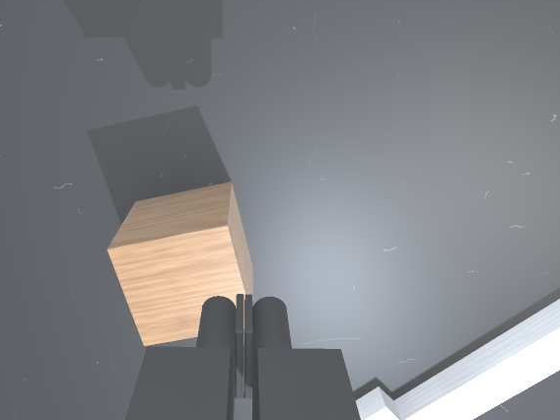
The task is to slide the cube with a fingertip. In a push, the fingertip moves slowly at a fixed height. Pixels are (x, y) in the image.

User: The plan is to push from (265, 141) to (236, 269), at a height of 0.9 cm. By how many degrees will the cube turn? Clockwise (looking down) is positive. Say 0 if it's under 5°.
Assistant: 42
